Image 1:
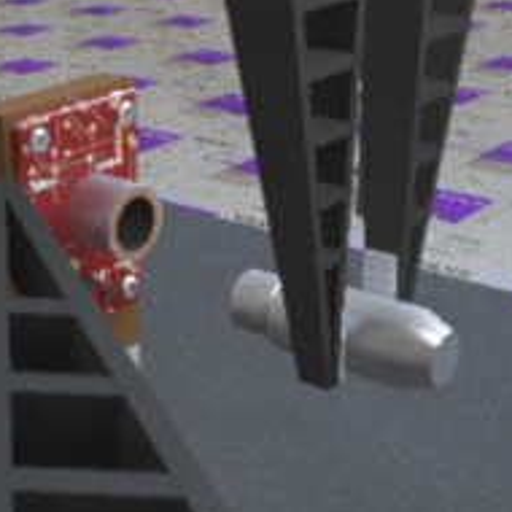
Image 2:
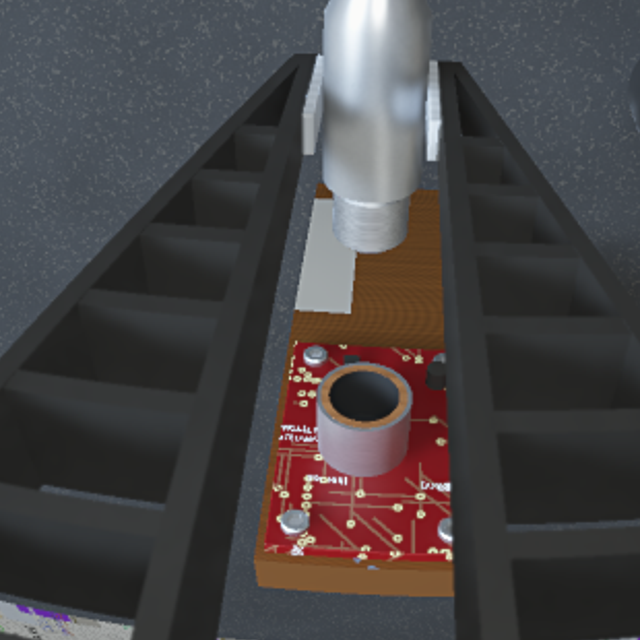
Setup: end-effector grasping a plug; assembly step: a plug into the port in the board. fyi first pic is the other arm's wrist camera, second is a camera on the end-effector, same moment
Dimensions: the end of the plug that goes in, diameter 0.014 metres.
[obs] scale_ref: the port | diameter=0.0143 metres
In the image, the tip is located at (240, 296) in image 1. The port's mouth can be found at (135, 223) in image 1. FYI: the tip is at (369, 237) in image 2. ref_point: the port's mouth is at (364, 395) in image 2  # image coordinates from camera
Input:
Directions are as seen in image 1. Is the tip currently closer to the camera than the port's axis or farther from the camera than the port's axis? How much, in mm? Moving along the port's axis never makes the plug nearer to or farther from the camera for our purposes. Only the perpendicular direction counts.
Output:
farther, 5.2 mm

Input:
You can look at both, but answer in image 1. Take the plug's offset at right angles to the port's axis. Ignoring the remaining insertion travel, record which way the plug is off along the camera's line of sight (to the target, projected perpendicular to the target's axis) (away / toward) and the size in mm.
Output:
Away, 5.2 mm

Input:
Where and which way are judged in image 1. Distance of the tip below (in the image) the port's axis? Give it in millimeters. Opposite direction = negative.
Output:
9.2

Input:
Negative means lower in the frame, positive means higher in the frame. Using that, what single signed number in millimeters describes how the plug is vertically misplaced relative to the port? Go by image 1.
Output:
-9.2 mm

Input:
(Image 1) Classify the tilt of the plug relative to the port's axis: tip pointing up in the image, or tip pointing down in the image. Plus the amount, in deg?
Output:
down, 0.9 degrees
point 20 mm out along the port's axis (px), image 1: (198, 242)
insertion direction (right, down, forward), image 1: [-0.68, -0.22, 0.70]
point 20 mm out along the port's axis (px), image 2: (367, 323)
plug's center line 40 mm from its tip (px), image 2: (377, 41)
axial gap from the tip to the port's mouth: 32.2 mm
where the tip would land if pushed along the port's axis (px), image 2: (364, 359)
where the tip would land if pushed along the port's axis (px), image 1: (137, 263)
